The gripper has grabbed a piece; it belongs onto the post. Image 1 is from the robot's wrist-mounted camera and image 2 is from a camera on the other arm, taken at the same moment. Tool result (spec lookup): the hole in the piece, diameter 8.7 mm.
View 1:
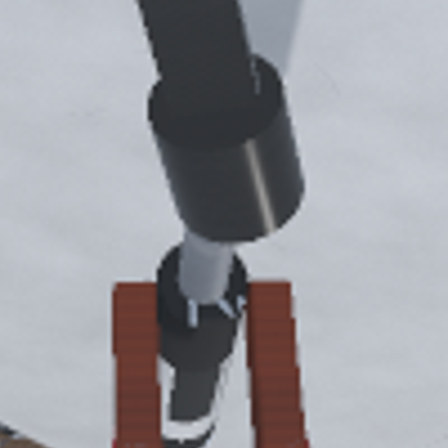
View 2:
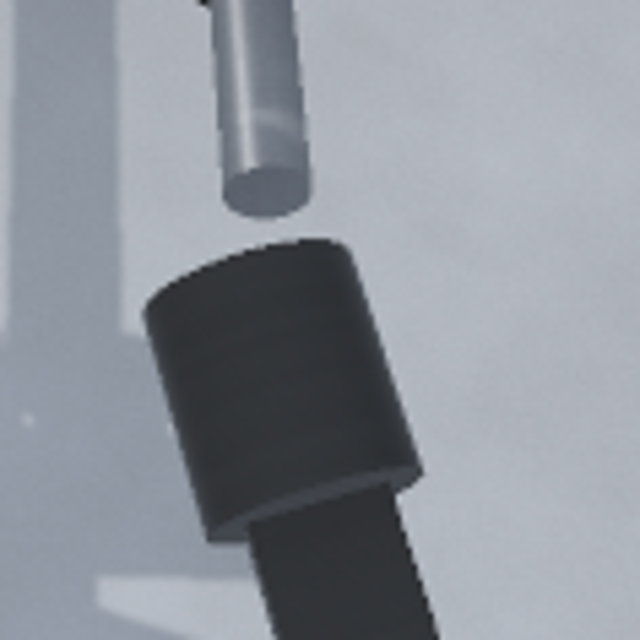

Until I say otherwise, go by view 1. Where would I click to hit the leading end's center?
(239, 192)
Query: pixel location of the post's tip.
(215, 212)
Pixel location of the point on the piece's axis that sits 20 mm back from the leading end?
(215, 101)
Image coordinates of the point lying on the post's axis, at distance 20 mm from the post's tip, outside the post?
(225, 155)
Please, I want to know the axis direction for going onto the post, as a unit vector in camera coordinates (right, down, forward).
[-0.03, 0.49, 0.87]
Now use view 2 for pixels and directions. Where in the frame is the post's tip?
(267, 192)
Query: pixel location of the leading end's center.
(246, 282)
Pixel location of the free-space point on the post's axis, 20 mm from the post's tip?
(284, 381)
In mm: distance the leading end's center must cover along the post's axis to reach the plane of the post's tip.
10.8 mm
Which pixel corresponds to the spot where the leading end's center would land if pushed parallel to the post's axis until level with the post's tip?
(238, 183)
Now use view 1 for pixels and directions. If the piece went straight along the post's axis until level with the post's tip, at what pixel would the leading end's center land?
(233, 222)
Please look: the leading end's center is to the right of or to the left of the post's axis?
Right
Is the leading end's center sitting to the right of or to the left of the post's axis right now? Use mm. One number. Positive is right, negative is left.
+3.0
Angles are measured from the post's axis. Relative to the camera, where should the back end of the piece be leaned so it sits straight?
Toward the camera
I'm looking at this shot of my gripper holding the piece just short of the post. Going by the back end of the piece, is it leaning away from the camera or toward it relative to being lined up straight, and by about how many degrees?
Away from the camera, 13°
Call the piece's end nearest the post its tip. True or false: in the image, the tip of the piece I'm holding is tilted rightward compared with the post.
True
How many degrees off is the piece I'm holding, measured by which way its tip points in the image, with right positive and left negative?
17°
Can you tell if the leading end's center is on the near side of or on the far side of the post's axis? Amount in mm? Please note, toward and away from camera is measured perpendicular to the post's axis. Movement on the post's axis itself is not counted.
1.0 mm to the near side
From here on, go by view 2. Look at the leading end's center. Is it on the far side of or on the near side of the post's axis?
Near side
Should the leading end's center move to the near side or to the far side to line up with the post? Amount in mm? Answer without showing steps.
1.9 mm to the far side
